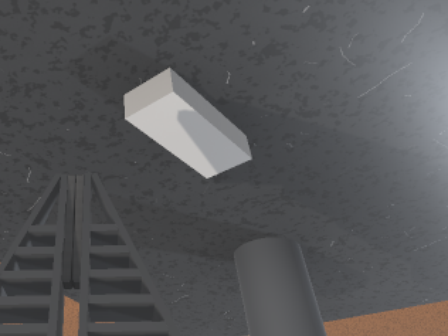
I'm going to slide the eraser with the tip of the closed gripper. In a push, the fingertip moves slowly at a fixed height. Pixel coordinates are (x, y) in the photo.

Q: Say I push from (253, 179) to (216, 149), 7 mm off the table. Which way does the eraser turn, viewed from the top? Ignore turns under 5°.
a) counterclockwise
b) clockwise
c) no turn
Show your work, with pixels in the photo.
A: In the photo, it goes mostly left.
The center of mass is at (190, 127).
The push's line passes through the center of mass.
Pushing left, through the center of mass, slides it with almost no turn.
Answer: c
